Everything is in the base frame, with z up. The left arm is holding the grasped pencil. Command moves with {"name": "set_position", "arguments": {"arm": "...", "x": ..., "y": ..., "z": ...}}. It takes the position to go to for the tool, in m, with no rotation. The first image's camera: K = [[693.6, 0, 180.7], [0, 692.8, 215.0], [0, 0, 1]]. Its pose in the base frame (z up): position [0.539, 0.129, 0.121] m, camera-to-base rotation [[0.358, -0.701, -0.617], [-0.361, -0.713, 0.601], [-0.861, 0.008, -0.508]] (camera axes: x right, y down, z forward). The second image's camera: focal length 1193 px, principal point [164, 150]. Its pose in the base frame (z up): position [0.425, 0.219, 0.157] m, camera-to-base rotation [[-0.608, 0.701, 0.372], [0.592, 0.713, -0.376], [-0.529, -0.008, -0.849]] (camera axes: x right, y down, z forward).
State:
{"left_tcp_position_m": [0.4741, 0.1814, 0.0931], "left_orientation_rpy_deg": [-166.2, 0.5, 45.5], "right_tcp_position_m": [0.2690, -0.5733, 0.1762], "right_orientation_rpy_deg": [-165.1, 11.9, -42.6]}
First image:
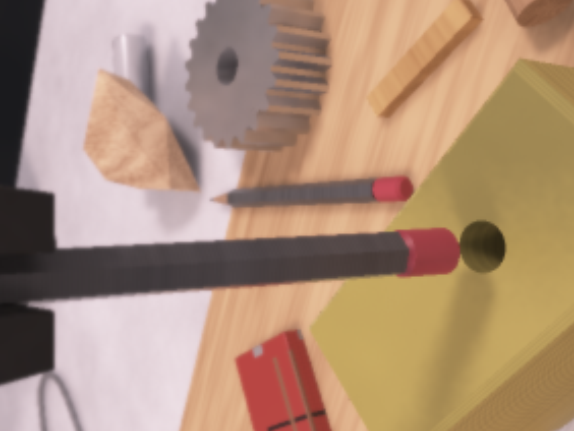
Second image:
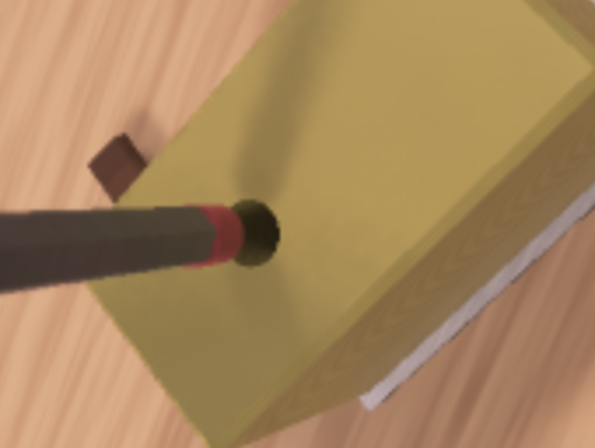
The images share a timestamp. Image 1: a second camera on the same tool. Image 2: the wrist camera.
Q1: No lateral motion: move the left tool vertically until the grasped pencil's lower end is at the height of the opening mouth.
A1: {"name": "set_position", "arguments": {"arm": "left", "x": 0.4741, "y": 0.1814, "z": 0.0848}}
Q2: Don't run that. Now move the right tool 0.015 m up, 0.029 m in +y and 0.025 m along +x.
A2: {"name": "set_position", "arguments": {"arm": "right", "x": 0.2940, "y": -0.5443, "z": 0.1912}}
